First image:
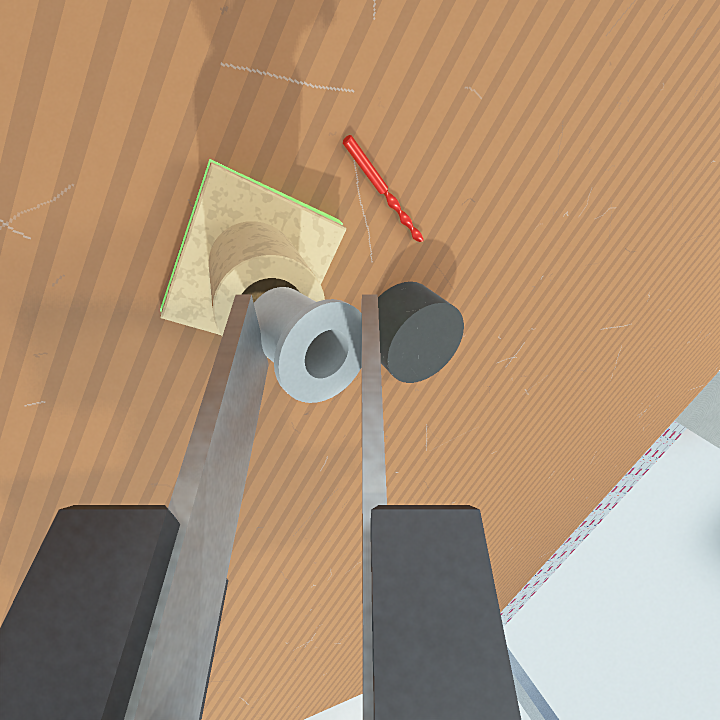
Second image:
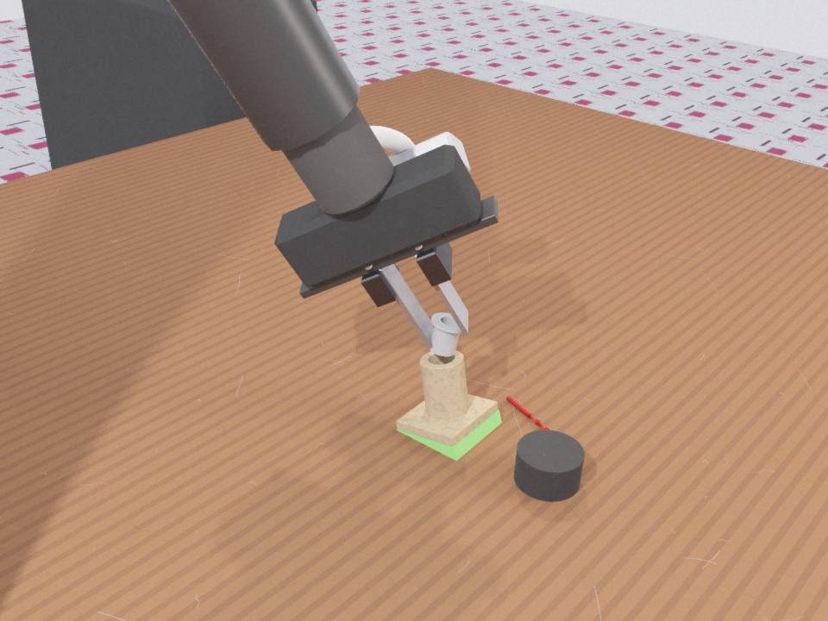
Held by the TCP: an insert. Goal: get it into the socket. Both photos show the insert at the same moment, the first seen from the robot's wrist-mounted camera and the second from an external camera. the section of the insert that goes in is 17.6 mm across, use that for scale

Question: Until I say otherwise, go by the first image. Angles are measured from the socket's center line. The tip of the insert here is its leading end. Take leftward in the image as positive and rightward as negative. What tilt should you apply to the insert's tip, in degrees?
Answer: -19°

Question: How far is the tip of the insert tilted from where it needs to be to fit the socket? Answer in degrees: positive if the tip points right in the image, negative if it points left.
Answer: -19°

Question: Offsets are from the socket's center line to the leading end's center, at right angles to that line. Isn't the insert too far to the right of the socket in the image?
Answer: Yes

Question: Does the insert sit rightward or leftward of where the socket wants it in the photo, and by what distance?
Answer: Rightward, 0.8 mm

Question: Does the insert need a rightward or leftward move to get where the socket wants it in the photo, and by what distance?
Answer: Leftward, 0.8 mm
